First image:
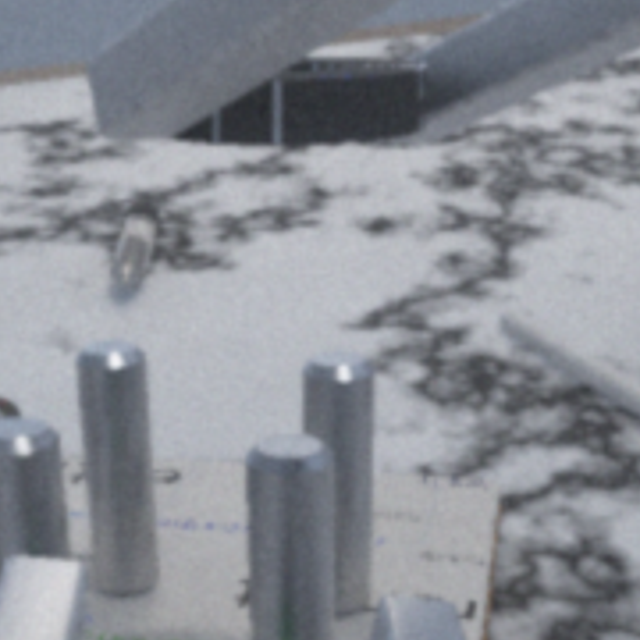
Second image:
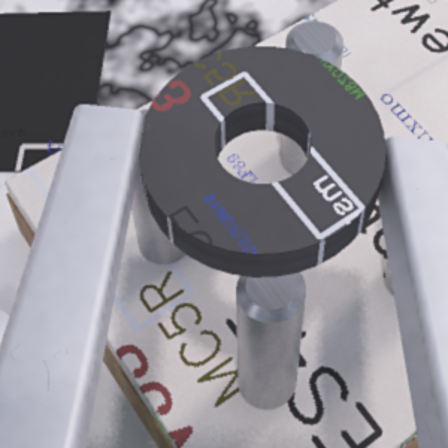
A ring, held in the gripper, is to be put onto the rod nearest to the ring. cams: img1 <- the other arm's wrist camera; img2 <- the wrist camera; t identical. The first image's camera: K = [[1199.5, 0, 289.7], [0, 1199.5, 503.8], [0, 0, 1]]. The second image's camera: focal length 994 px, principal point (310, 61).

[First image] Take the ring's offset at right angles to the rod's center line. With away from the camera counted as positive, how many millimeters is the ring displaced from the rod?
-3 mm
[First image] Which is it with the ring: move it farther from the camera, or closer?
Move it farther from the camera, 3 mm.
